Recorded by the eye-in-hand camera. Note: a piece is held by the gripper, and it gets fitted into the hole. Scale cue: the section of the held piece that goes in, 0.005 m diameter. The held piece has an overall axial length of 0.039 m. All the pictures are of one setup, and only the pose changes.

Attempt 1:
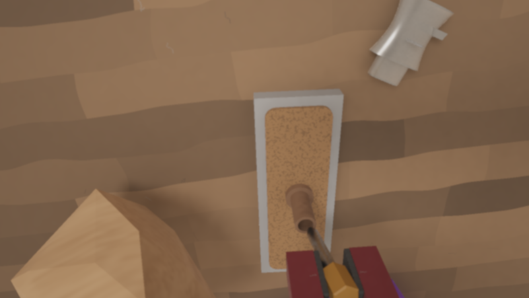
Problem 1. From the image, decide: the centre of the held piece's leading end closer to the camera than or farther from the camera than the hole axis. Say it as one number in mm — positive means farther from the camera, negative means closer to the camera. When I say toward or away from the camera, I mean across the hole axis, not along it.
+2.7
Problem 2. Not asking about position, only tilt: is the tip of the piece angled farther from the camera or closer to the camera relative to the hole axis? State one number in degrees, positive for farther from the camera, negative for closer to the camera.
+10
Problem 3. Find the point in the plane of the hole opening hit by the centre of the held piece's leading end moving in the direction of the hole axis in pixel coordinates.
(310, 229)

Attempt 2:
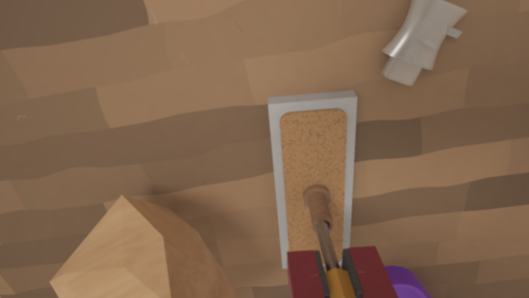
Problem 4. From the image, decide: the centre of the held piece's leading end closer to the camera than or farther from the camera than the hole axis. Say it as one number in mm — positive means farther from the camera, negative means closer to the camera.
-4.8
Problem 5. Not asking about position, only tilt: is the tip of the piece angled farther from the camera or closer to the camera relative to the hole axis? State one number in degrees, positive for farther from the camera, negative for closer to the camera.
+1
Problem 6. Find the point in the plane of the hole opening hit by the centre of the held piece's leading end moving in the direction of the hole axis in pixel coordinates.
(319, 218)

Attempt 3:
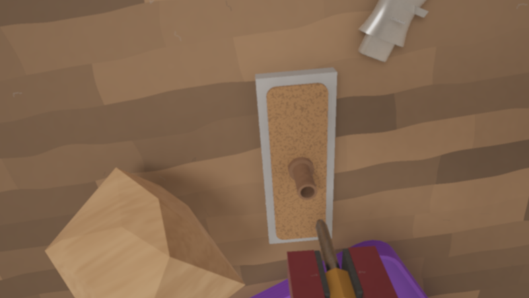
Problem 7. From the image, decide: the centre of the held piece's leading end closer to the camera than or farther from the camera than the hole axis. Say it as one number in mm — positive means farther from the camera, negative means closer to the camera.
+2.2
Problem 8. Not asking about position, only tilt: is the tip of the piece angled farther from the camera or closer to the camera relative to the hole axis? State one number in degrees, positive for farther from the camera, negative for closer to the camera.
+1
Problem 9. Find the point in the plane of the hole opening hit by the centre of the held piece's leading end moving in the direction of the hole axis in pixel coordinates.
(312, 194)

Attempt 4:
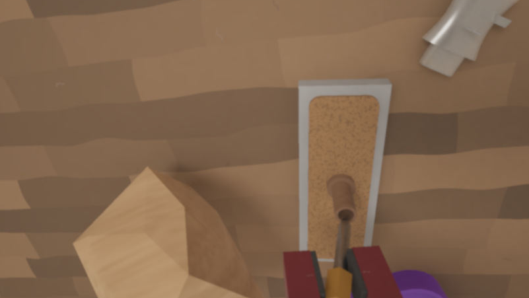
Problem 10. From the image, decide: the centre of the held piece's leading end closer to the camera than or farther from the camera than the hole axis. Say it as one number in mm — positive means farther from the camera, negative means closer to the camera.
+1.2
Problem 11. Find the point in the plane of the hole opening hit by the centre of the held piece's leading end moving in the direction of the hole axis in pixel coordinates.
(344, 217)

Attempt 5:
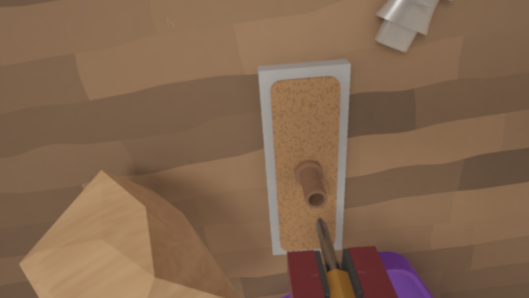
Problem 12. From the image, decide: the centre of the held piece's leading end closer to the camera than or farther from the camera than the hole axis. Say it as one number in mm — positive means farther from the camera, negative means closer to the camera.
+9.8
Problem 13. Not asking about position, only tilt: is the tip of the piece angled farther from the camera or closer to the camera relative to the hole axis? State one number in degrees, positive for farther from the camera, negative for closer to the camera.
-2
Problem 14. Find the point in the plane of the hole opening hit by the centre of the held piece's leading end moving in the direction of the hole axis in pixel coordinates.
(319, 217)

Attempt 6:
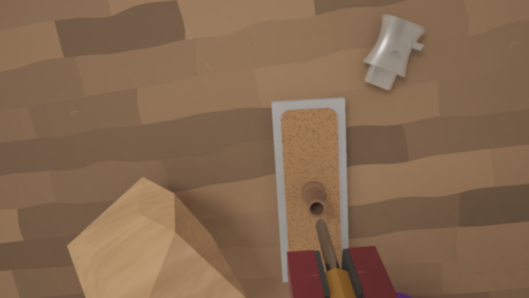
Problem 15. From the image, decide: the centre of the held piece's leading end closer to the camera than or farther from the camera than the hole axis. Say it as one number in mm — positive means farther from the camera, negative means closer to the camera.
-2.3
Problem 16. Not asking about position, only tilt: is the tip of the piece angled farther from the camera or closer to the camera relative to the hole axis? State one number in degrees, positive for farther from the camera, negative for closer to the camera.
-17
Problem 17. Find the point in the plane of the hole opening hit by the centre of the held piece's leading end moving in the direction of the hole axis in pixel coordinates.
(316, 204)

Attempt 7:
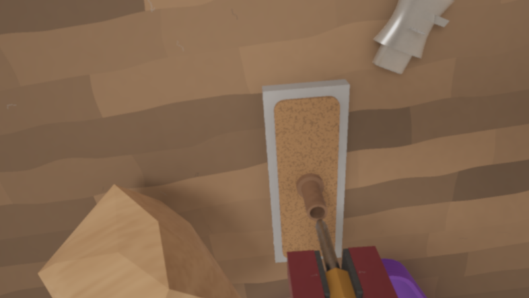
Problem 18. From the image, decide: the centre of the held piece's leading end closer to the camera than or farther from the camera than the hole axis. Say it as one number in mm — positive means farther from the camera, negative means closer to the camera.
0.0
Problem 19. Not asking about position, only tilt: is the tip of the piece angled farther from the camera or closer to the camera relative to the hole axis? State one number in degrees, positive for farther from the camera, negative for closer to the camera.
0
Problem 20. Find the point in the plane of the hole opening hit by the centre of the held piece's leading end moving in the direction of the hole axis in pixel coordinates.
(317, 212)

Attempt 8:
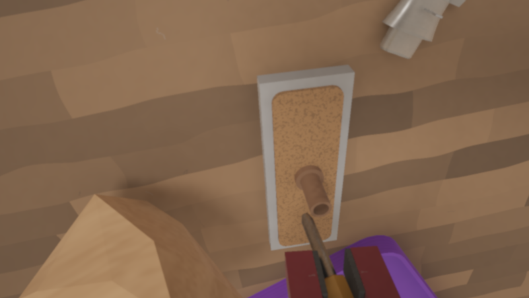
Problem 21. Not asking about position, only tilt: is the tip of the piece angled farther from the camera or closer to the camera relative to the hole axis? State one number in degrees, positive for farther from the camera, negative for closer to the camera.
-10
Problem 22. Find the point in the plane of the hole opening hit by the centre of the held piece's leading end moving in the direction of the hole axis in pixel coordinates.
(304, 212)
